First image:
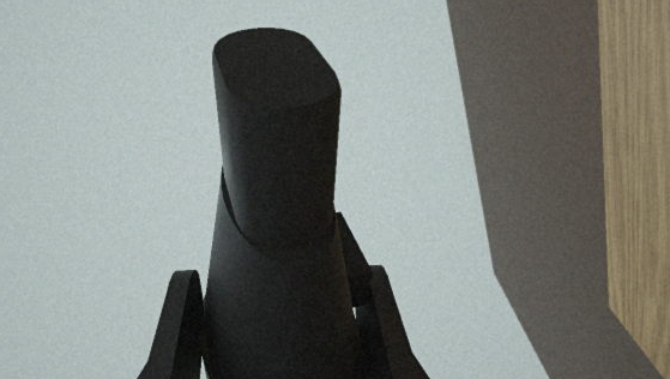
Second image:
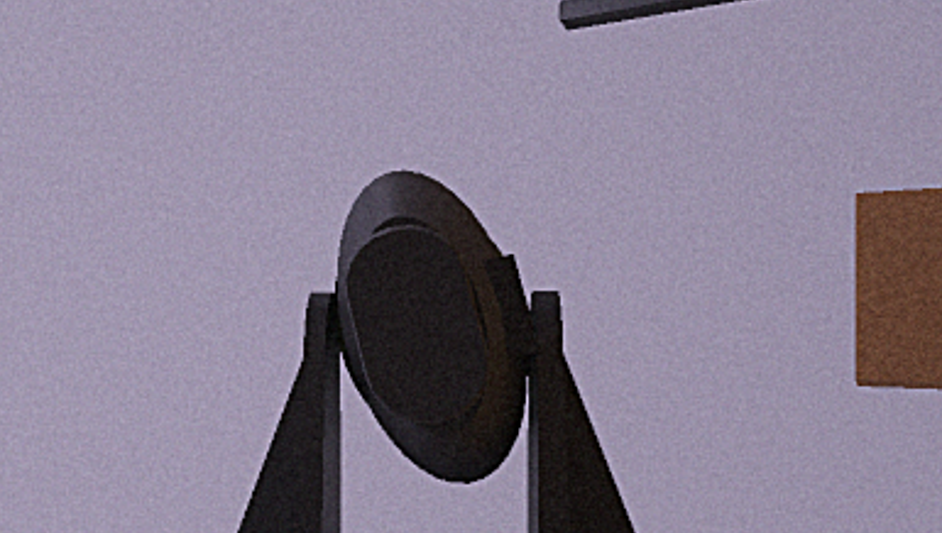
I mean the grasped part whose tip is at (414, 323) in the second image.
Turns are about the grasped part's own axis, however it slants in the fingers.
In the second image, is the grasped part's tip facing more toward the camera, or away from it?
toward
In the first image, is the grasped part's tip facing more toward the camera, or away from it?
toward
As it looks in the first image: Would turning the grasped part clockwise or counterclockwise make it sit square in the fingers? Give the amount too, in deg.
clockwise, 13.5°
